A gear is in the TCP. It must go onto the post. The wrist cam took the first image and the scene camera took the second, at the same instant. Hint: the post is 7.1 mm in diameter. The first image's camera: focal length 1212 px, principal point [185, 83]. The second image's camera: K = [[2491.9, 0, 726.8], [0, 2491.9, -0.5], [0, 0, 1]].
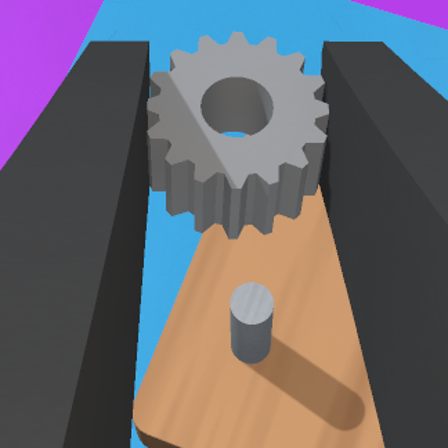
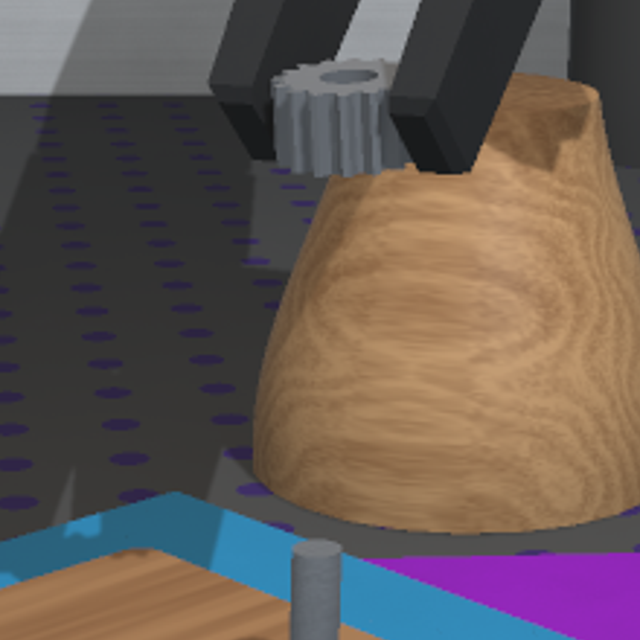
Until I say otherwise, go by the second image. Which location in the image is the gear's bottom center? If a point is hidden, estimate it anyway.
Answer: [352, 156]
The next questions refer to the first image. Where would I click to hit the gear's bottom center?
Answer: [233, 160]
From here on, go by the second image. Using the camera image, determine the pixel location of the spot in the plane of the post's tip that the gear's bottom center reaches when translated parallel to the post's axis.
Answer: [340, 546]
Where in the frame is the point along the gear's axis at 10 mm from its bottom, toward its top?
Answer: [349, 87]
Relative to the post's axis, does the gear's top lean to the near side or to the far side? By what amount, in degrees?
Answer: Near side, 4.2°
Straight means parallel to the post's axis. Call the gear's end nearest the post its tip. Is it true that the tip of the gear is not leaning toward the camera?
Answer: Yes
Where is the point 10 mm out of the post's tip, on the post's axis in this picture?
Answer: [319, 481]
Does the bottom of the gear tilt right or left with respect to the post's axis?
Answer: Right
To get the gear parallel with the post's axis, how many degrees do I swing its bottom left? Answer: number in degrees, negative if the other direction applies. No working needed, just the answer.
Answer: 4.3
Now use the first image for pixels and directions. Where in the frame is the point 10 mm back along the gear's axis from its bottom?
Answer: [236, 114]
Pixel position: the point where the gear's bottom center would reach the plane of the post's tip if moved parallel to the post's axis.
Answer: [235, 314]
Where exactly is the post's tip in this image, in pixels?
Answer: [251, 303]
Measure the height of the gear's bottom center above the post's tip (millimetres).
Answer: 57.4 mm
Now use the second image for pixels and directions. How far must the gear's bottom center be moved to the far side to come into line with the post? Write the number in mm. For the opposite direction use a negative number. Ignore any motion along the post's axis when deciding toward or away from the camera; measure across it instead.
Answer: -0.6
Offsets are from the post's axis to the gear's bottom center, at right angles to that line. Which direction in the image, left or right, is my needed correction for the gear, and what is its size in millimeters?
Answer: Left, 3.3 mm
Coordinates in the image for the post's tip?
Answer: [317, 548]
